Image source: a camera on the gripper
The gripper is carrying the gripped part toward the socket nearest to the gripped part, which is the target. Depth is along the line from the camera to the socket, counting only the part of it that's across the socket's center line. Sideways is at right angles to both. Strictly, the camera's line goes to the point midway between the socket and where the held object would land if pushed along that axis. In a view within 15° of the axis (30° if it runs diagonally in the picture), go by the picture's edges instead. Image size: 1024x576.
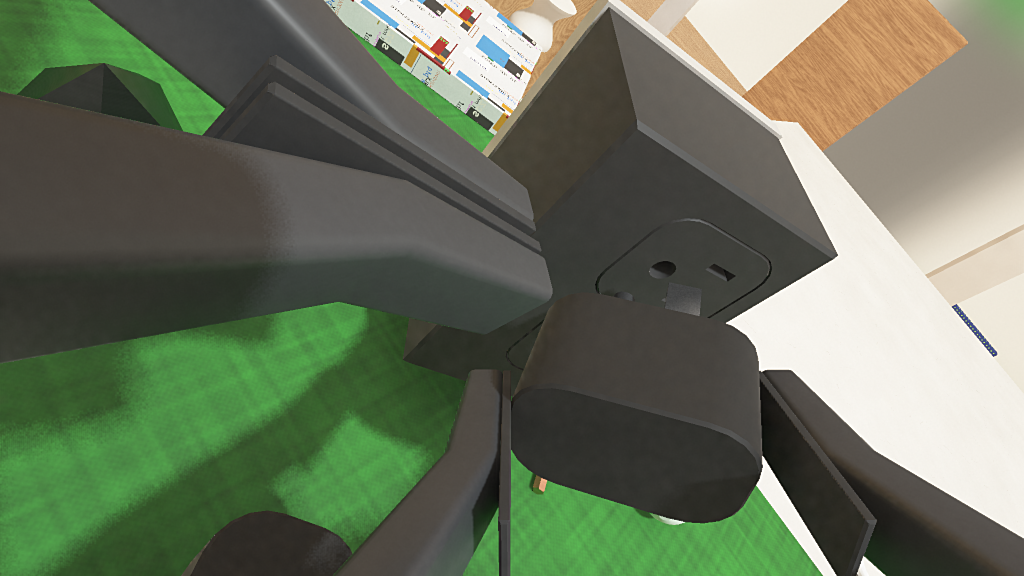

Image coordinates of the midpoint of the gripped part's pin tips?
[652, 305]
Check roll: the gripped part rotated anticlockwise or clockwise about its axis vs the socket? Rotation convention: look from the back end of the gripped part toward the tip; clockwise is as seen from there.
Anticlockwise
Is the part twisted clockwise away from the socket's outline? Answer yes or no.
No
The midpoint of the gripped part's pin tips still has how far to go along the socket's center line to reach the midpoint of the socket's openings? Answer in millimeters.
7.6 mm
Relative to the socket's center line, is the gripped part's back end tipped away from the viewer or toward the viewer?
Toward
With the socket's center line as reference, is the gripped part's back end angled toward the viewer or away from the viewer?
Toward
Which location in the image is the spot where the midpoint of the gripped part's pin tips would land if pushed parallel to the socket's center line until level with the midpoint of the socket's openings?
[646, 277]
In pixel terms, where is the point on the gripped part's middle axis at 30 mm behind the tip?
[631, 418]
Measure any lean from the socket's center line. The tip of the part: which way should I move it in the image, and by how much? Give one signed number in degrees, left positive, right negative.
13°
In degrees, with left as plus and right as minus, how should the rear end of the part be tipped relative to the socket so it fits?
-13°
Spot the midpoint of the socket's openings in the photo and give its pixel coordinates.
[681, 280]
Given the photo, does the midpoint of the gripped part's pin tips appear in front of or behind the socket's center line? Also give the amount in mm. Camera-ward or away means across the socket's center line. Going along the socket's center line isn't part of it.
In front, 3.4 mm
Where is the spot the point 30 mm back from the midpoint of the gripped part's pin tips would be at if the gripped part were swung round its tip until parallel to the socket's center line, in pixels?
[680, 443]
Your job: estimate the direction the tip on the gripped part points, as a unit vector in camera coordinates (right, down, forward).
[0.31, -0.61, 0.73]
